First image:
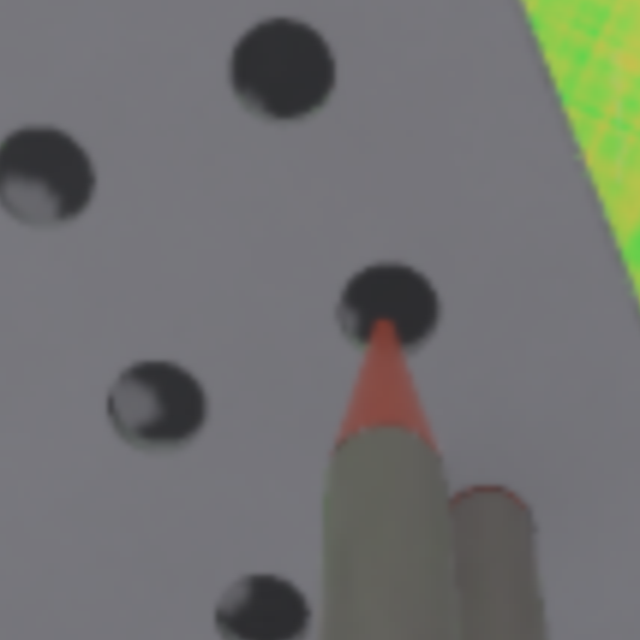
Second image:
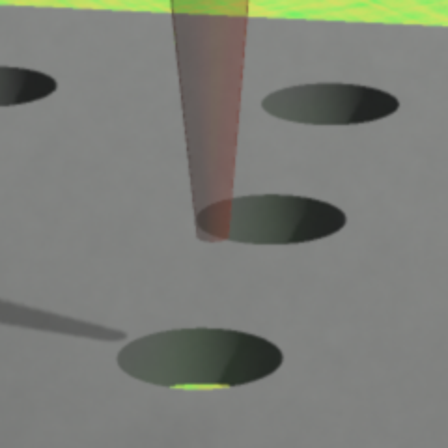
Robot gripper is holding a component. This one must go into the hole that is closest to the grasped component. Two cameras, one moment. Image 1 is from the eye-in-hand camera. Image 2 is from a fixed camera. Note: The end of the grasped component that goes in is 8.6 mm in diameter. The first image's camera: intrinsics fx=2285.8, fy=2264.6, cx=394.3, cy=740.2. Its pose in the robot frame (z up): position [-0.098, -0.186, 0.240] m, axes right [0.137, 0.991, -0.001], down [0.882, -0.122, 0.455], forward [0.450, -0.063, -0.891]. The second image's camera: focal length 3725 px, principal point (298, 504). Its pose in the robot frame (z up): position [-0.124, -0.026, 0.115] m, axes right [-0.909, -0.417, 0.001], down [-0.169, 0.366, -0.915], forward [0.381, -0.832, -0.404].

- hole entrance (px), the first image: (388, 312)
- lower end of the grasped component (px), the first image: (383, 328)
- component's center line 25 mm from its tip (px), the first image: (385, 422)
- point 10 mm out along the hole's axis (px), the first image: (388, 345)
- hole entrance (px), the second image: (200, 357)
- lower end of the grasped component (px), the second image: (212, 236)
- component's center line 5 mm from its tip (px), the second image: (211, 147)
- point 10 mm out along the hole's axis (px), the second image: (198, 182)
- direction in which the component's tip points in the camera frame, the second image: [0.00, 0.91, 0.41]
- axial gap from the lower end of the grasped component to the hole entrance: 7.0 mm
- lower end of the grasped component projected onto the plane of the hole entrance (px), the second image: (213, 357)
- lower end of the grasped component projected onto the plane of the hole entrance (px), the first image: (384, 305)

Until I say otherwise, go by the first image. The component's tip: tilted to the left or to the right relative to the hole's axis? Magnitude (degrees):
left, 1 degree

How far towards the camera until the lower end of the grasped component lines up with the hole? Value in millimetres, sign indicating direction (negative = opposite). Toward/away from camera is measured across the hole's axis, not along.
-0.6

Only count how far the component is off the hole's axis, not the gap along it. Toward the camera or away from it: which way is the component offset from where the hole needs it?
Toward

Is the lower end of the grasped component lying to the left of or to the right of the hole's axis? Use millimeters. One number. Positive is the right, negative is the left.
-0.4

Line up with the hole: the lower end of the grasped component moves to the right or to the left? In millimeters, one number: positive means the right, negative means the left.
0.4

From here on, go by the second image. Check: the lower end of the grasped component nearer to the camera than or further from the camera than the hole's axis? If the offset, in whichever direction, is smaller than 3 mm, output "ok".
ok
